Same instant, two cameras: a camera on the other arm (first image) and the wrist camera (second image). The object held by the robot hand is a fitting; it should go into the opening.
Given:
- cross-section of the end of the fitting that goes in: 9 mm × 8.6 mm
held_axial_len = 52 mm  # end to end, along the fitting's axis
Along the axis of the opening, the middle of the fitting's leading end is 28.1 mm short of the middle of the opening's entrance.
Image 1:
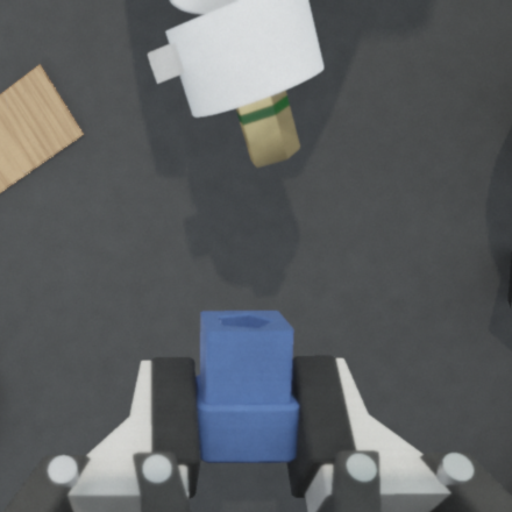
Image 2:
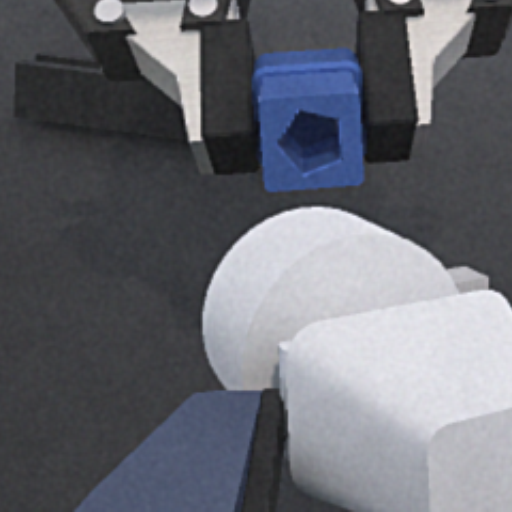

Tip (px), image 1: (274, 157)
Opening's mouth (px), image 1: (244, 320)
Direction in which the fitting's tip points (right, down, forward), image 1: [0.35, 0.85, 0.38]
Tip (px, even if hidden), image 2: (272, 282)
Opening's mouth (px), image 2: (311, 142)
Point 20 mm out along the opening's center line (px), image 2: (316, 192)
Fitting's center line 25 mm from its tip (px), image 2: (355, 347)
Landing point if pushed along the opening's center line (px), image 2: (275, 194)
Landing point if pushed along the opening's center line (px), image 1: (268, 309)
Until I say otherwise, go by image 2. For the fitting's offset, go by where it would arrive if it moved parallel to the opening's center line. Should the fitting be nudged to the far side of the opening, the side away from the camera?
No
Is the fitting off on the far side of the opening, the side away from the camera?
Yes
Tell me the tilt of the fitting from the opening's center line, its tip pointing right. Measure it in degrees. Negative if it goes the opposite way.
-19
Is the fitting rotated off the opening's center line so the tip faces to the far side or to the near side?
Far side
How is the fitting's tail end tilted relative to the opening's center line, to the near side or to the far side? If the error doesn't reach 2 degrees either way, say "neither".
Near side
